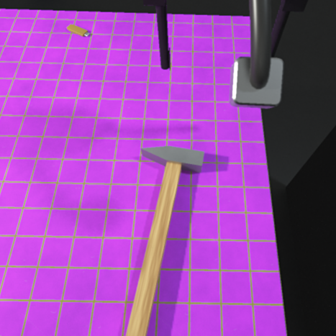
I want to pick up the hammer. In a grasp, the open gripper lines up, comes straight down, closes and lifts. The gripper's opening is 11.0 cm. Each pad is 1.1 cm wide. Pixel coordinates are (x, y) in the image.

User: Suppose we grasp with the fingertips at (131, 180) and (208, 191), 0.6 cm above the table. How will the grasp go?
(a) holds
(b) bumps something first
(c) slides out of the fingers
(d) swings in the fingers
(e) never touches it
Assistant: a
